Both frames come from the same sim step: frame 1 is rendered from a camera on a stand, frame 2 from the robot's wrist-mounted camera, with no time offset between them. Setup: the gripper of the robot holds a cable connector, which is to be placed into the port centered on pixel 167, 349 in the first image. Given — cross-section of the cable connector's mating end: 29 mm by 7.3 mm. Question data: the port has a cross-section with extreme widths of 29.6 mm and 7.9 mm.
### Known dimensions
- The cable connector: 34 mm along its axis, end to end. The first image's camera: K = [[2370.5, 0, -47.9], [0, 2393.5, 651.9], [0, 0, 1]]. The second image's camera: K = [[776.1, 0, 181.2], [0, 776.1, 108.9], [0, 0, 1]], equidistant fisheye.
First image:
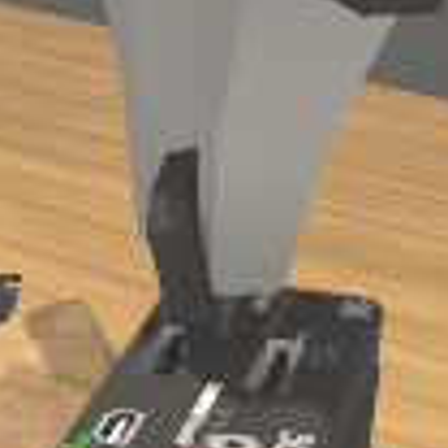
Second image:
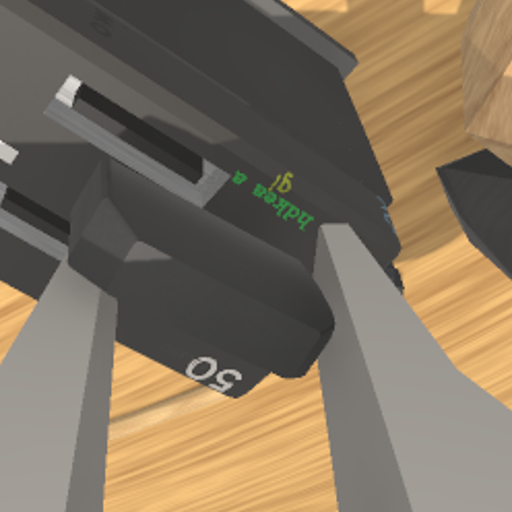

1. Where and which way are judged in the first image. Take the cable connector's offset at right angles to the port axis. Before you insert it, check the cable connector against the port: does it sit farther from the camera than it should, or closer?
Farther

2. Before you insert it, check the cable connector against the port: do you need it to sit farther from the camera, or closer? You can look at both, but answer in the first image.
Closer

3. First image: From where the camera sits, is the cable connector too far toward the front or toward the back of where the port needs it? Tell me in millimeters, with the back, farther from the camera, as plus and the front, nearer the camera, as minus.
+12 mm

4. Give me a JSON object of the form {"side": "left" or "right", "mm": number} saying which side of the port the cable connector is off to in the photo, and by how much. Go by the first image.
{"side": "right", "mm": 9}

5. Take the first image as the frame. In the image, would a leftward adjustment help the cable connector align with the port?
Yes

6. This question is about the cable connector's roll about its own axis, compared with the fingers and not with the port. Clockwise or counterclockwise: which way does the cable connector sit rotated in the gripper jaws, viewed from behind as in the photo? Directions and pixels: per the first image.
Clockwise

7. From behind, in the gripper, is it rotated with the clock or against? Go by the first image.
with

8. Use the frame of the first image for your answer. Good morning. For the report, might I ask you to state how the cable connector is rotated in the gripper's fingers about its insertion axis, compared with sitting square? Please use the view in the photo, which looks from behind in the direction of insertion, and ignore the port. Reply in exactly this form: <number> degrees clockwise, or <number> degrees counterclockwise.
30.8 degrees clockwise

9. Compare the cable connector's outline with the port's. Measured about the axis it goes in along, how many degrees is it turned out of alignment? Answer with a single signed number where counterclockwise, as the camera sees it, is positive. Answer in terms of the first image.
+4.1 degrees

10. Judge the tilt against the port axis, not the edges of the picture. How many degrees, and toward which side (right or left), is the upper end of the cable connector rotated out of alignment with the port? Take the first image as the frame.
18.2° to the left
